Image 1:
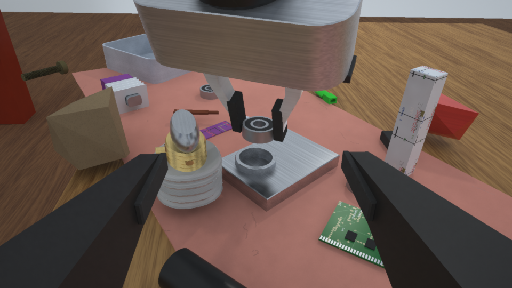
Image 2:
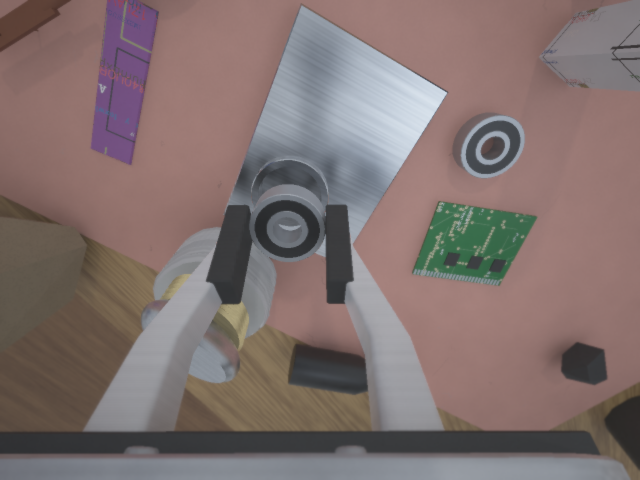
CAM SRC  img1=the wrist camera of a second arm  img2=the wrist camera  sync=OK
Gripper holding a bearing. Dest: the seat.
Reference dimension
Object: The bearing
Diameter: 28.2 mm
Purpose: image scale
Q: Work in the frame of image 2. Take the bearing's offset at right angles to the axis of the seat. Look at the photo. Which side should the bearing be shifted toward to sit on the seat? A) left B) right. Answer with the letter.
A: A
